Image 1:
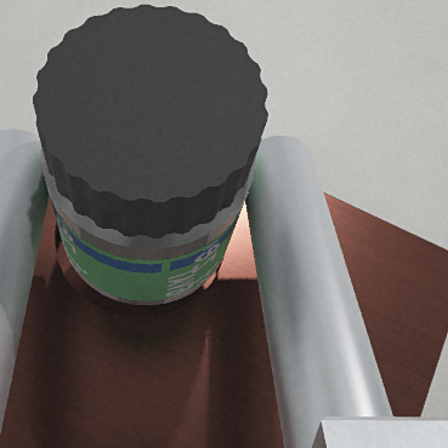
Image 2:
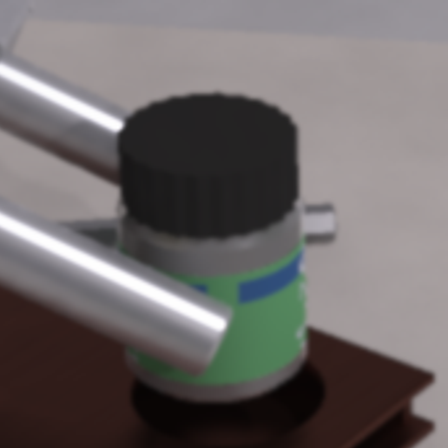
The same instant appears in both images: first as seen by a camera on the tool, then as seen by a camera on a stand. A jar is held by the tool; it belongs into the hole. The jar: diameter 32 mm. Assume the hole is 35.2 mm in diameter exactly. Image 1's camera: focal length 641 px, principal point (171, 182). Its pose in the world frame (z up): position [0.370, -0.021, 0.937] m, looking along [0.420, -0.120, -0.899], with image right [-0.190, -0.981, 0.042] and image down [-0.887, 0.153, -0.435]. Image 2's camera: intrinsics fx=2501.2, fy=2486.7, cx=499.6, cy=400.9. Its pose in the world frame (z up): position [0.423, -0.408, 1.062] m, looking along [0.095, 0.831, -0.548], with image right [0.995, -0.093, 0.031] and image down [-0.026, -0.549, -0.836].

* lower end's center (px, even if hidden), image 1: (146, 226)
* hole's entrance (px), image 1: (141, 232)
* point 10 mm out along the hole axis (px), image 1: (141, 213)
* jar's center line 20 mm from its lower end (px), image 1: (148, 181)
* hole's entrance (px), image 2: (228, 391)
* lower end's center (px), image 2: (216, 358)
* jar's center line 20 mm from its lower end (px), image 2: (212, 262)
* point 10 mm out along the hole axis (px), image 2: (226, 344)
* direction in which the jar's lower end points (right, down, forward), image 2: [-0.03, 0.83, 0.56]
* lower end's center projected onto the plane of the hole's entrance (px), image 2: (217, 393)
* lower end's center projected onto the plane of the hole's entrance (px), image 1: (145, 240)
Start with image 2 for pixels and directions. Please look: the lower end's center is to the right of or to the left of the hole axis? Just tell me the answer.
left
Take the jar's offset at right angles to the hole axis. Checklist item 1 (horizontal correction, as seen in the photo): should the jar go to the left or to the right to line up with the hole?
Right
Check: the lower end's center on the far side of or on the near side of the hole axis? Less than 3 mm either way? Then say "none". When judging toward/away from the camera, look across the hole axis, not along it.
none
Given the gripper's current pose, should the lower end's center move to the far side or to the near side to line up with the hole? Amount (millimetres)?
0.6 mm to the far side
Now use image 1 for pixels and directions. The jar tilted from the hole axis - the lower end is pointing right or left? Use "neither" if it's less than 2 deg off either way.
neither
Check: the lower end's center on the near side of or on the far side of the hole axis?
near side
